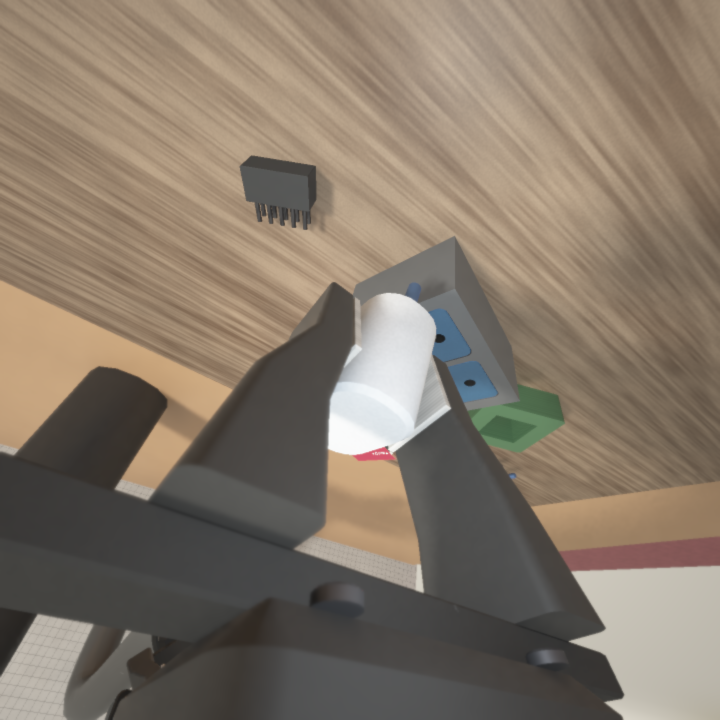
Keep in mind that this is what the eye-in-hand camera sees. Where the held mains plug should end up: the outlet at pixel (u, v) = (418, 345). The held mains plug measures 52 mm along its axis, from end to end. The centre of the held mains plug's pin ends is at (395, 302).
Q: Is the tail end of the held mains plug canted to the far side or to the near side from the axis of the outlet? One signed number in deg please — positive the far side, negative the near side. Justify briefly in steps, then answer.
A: Leading end at (395, 302)
50 mm back along its center line: (349, 419)
If it were straight, that would be at (373, 429)
The difference has a component of 4.4 px to the near side
At about 1.92 px/mm, that's 4.4 / 1.92 = 2.3 mm
Its tail end leans asin(2.3 / 50) = 3° that way, so its leading end points to the far side
=> -3
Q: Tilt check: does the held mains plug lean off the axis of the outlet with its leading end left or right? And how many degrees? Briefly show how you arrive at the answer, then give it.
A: Leading end at (395, 302)
50 mm back along its center line: (349, 419)
If it were straight, that would be at (373, 429)
The difference has a component of 24.2 px left
At about 3.94 px/mm, that's 24.2 / 3.94 = 6.1 mm
Its tail end leans asin(6.1 / 50) = 7° that way, so its leading end points right
=> 7° right
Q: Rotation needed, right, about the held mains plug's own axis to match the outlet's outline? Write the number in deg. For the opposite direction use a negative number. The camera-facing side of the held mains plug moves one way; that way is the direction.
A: 16
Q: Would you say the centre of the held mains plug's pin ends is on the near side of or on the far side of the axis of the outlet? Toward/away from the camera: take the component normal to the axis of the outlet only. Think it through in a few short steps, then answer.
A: Leading end at (395, 302), outlet at (418, 345)
Gap along the axis ≈ 8.7 mm
Pushed straight in, it lands at (398, 286)
Its miss has a component of 55.4 px to the near side
Scale that way ≈ 1.86 px/mm
Offset = 55.4 / 1.86 = 29.8 mm
=> Near side
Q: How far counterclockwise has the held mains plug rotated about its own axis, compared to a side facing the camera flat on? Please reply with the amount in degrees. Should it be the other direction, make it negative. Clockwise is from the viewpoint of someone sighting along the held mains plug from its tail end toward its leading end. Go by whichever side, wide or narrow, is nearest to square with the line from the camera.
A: -26
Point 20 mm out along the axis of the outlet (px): (415, 382)
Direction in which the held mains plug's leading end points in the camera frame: [0.30, -0.71, 0.64]
